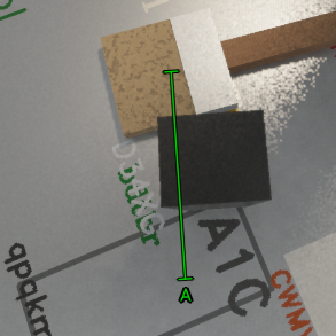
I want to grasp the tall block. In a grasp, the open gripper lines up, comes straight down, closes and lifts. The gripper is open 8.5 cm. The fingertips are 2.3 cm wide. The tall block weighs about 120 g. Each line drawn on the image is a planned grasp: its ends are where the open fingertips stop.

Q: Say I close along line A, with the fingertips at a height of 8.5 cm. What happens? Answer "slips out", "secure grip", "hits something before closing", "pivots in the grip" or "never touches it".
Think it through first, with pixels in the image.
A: Open fingertips: (171, 71) and (185, 278)
Way in: clear.
The fingers overlap it by 3.5 cm from their tips.
Width at the pads: 2.9 cm
Once gripped, the pads press on it head-on.
Weight: about 120 g
Center of mass: (215, 174), 1.4 cm horizontally from the middle of where it's gripped
The pads can hold that.
Answer: secure grip
